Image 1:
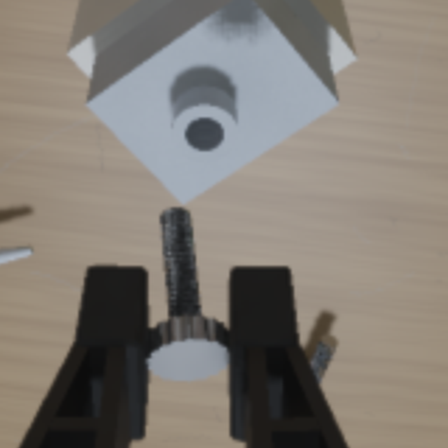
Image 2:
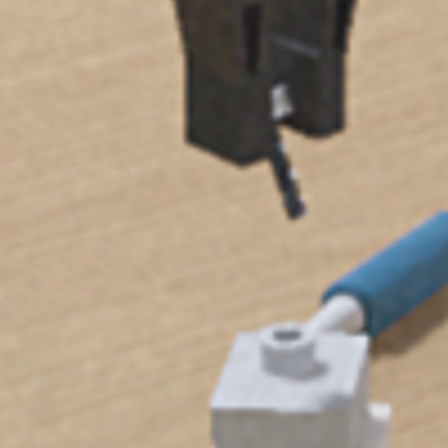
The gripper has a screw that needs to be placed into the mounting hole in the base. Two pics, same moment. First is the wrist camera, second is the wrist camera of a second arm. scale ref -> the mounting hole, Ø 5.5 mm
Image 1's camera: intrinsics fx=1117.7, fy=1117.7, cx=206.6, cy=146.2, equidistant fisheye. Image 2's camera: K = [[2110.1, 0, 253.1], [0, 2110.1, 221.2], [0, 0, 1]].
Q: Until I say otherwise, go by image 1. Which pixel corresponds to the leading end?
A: [175, 215]

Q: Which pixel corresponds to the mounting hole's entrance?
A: [204, 134]

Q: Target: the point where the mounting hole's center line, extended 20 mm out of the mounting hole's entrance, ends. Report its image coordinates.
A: [204, 219]

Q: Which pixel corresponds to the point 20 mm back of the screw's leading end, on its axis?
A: [189, 356]

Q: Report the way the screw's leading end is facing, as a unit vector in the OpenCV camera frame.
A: [-0.09, -0.76, 0.65]

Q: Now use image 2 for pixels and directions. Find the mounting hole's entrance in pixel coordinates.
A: [286, 335]

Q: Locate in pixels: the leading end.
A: [298, 217]

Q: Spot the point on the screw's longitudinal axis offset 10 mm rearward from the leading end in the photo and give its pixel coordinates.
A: [278, 159]

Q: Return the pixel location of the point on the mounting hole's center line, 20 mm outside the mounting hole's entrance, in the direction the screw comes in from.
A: [280, 221]

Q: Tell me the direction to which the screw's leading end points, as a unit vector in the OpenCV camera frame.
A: [0.32, 0.93, 0.20]

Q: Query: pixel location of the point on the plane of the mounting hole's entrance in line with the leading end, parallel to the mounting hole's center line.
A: [304, 328]

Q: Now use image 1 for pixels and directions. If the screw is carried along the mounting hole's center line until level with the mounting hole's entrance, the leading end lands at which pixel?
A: [178, 132]

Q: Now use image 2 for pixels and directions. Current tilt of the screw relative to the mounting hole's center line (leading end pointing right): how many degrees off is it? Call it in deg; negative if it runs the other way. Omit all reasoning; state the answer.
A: 16

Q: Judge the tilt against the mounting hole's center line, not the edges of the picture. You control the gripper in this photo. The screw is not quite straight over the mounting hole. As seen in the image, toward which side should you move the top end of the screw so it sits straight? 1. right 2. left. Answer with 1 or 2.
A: 1

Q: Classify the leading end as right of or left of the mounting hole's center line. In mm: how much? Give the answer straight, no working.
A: Right, 3 mm

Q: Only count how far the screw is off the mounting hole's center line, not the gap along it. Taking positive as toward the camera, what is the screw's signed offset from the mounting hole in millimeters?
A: -2 mm

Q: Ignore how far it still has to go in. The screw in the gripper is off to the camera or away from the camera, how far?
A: Away from the camera, 2 mm.

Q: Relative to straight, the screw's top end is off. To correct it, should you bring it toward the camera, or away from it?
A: toward

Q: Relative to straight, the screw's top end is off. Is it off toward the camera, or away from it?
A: away
